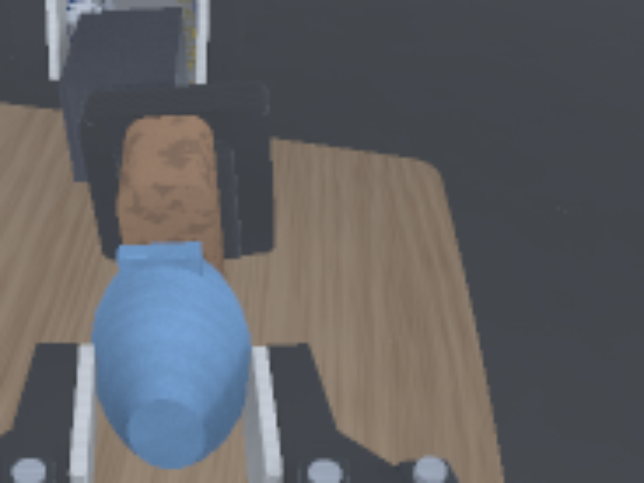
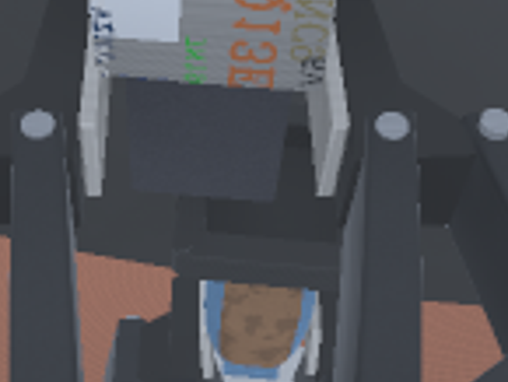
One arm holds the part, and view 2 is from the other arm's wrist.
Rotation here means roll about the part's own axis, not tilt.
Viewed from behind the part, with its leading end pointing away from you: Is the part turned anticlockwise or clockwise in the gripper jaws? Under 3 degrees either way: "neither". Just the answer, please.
anticlockwise
